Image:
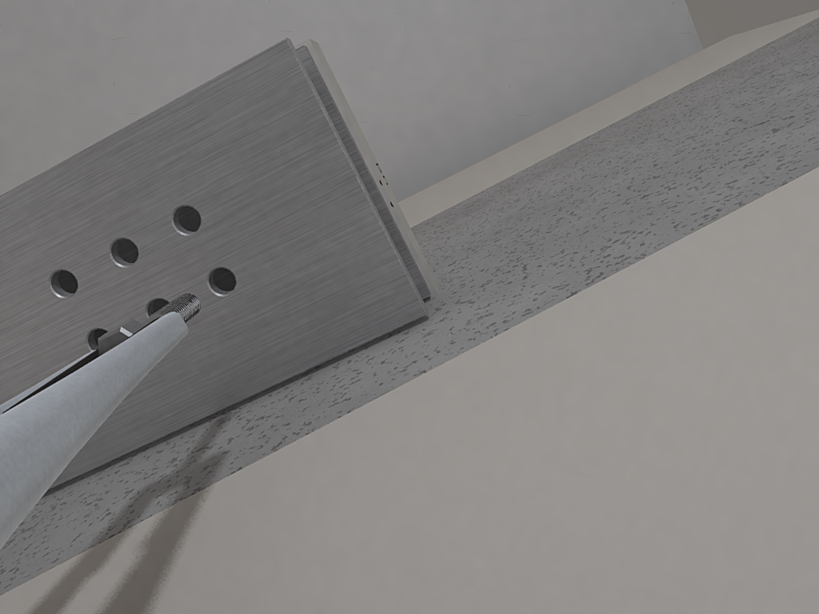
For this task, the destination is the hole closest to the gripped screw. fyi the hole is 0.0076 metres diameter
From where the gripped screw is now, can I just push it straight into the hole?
Yes. It's lined up and straight, so guide it straight in.
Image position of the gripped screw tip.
(189, 304)
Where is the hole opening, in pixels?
(221, 281)
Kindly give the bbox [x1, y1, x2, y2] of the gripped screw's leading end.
[177, 292, 200, 315]
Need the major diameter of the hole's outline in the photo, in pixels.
28 px
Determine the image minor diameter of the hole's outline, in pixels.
26 px
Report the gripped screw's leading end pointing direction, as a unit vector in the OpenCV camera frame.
[0.05, -0.26, 0.96]
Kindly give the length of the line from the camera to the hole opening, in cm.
20.3 cm
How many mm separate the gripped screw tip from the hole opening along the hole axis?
24.9 mm
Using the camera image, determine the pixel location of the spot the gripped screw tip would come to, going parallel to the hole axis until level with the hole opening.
(221, 280)
